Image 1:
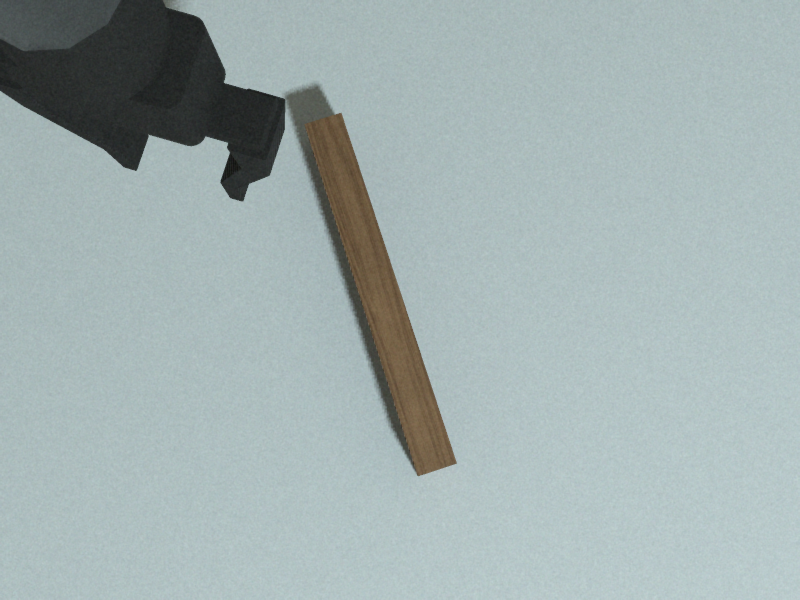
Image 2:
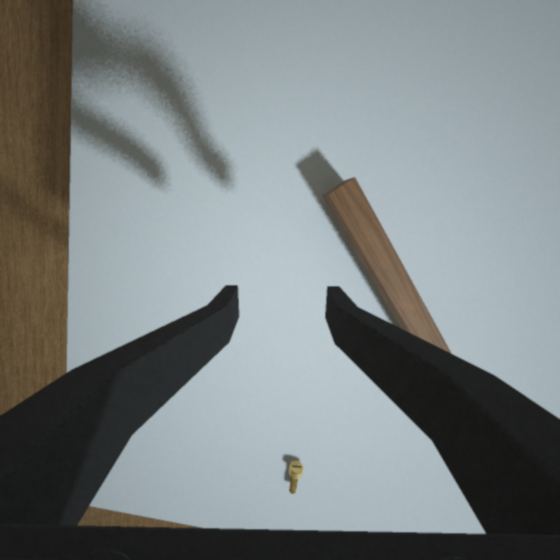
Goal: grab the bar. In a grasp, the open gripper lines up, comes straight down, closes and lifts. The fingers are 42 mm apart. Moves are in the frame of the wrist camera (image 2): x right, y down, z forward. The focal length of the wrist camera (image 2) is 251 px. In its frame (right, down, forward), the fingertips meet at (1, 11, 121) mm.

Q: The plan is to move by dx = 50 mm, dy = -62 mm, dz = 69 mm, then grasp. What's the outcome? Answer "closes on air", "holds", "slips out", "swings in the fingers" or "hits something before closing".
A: holds
